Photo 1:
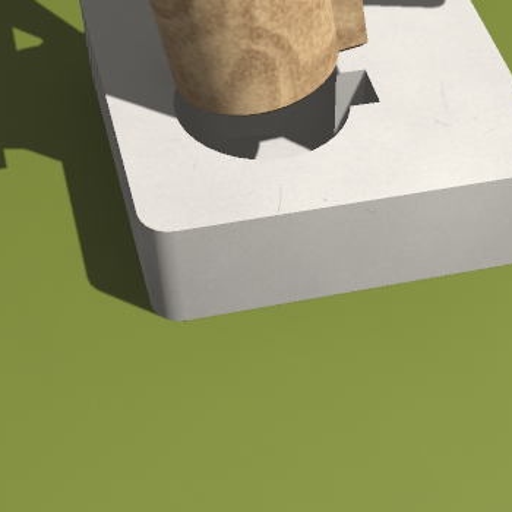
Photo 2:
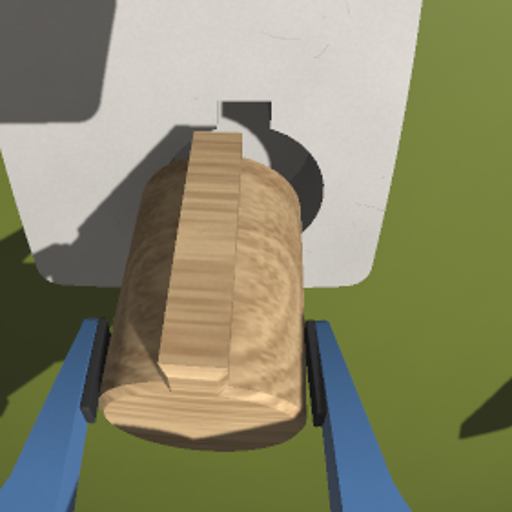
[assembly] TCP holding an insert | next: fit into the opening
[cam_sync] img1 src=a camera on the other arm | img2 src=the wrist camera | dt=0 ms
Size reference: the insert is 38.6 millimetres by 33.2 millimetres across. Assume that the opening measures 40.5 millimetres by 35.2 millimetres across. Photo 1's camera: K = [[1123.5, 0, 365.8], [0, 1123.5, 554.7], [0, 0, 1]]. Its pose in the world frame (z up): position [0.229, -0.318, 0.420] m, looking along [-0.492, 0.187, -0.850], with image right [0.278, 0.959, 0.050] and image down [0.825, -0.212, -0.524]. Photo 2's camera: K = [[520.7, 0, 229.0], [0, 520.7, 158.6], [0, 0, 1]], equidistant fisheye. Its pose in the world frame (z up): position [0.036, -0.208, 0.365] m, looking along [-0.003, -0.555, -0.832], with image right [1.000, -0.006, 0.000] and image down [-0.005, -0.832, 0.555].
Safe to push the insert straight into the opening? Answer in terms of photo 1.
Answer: No. Tilt the insert's tail end 10° to the right, pivoting on its leading end. Move the insert 0.8 mm to the right and 4.7 mm toward the viewer. Then slide it straight in.
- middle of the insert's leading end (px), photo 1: [257, 66]
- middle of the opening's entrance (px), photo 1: [262, 100]
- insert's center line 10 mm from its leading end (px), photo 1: [246, 19]
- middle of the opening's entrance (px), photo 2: [243, 196]
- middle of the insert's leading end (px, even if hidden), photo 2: [220, 208]
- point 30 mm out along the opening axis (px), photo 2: [246, 302]
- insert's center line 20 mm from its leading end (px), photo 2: [213, 289]
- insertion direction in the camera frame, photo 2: [0.00, -0.55, 0.83]
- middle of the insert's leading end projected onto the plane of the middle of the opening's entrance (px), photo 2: [220, 195]
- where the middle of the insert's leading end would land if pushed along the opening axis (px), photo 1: [257, 85]
